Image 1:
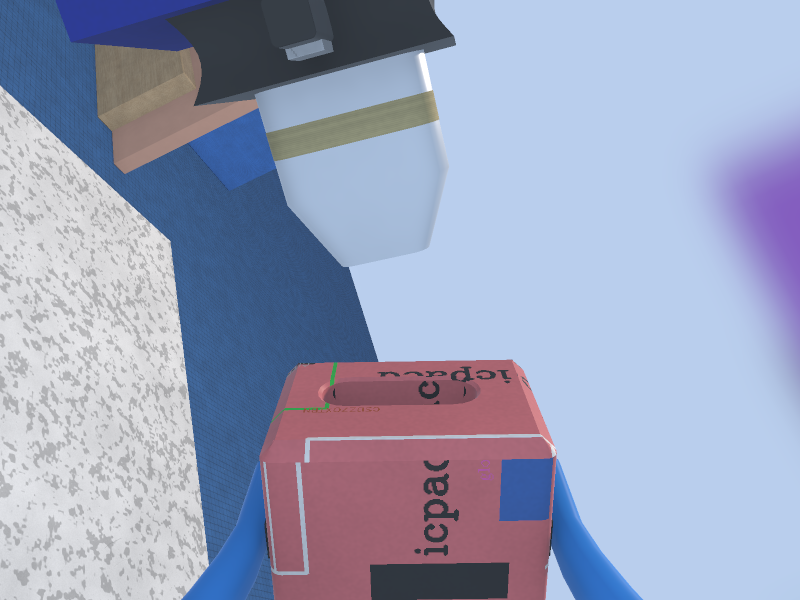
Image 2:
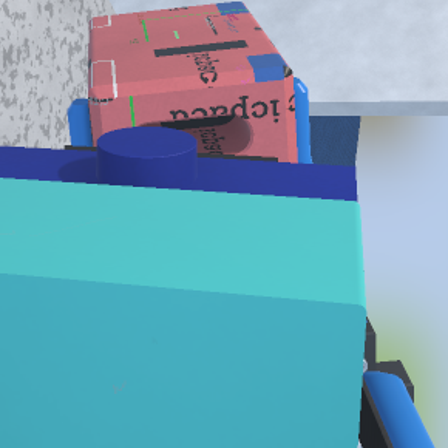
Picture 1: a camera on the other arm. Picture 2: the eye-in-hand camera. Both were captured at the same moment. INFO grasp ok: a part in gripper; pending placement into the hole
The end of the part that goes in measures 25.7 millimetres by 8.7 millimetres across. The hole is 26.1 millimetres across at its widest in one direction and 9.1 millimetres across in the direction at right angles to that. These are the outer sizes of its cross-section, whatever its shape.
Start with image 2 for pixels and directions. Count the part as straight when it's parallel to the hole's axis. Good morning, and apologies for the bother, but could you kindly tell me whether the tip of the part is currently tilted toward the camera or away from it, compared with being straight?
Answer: Away
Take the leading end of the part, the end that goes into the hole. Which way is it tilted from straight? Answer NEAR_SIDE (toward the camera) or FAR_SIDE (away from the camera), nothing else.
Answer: FAR_SIDE
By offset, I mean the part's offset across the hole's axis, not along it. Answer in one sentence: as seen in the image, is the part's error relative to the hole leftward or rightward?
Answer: Its error is leftward.
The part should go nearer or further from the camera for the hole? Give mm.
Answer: Further, 2.2 mm.
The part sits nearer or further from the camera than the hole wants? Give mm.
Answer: Nearer, 2.2 mm.
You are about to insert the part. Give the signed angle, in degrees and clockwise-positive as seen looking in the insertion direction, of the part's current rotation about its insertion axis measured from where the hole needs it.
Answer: +5°
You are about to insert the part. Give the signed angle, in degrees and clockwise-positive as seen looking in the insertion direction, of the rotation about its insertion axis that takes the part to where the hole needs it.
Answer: -5°
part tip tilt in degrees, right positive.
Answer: 12
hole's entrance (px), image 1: (399, 390)
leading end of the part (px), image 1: (385, 255)
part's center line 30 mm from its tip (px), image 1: (334, 59)
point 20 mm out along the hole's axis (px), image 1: (397, 276)
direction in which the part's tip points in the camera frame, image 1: [0.24, 0.93, 0.29]
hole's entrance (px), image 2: (190, 140)
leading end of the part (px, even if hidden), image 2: (190, 170)
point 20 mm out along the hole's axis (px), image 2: (199, 174)
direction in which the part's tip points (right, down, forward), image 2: [0.23, -0.28, 0.93]
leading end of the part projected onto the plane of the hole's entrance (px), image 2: (180, 132)
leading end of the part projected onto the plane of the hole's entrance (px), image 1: (388, 384)
